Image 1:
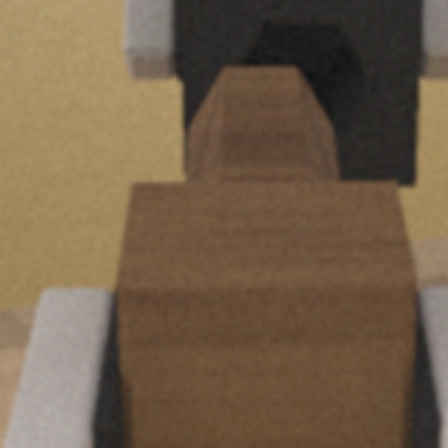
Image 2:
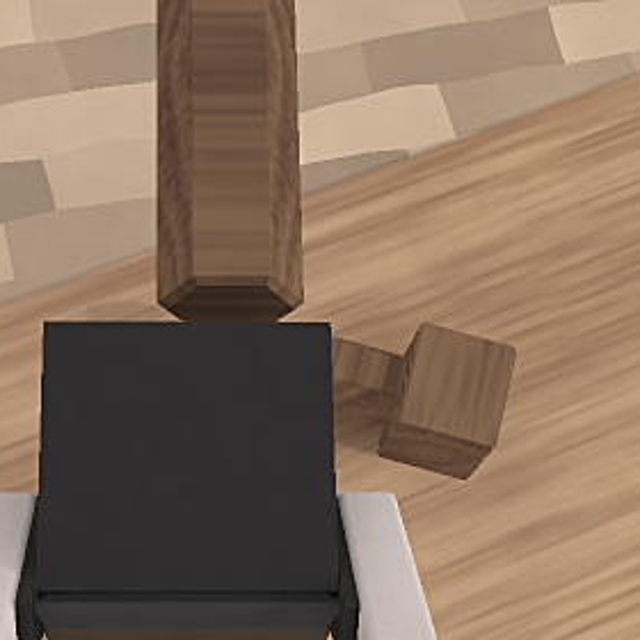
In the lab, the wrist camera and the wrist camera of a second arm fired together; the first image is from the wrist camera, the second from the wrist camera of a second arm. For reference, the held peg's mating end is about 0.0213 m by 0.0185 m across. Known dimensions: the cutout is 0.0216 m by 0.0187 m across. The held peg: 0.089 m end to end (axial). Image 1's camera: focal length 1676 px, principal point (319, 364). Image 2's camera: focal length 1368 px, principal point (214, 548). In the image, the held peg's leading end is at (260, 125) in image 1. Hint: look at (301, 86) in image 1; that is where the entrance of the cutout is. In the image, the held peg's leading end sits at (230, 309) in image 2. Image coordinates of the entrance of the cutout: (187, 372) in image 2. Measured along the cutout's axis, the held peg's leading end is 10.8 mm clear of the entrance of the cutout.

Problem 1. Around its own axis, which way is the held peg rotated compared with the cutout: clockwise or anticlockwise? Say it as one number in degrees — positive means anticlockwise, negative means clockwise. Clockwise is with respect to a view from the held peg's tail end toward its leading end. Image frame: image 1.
0
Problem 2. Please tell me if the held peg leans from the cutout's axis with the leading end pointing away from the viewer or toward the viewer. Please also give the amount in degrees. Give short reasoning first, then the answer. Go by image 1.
Leading end at (260, 125)
50 mm back along its center line: (264, 258)
If it were straight, that would be at (261, 268)
The difference has a component of 9.8 px toward the viewer
At about 7.32 px/mm, that's 9.8 / 7.32 = 1.3 mm
Its tail end leans asin(1.3 / 50) = 1° that way, so its leading end points away from the viewer
Final answer: 1 deg away
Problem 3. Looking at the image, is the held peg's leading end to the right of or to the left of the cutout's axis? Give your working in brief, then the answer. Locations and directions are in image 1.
Leading end at (260, 125), cutout at (301, 86)
Gap along the axis ≈ 10.8 mm
Pushed straight in, it lands at (260, 100)
Its miss has a component of 40.9 px to the left
Scale that way ≈ 6.43 px/mm
Offset = 40.9 / 6.43 = 6.4 mm
Final answer: left
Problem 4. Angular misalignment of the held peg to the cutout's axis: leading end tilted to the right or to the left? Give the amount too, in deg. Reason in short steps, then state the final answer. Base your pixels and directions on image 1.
Leading end at (260, 125)
50 mm back along its center line: (264, 258)
If it were straight, that would be at (261, 268)
The difference has a component of 2.8 px to the right
At about 8.08 px/mm, that's 2.8 / 8.08 = 0.3 mm
Its tail end leans asin(0.3 / 50) = 0° that way
Final answer: 0 deg
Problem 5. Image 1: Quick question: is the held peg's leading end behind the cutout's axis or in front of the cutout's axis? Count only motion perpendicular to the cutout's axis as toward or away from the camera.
behind
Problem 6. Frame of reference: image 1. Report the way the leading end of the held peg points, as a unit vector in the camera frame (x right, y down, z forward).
[-0.04, -0.46, 0.89]
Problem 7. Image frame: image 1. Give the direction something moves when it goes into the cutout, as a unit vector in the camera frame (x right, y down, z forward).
[-0.03, -0.48, 0.88]
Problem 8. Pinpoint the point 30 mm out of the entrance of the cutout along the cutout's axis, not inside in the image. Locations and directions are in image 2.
(187, 182)
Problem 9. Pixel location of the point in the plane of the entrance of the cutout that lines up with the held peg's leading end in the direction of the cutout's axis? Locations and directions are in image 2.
(231, 379)
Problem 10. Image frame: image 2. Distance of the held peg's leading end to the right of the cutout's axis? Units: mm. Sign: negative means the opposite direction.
+6.2
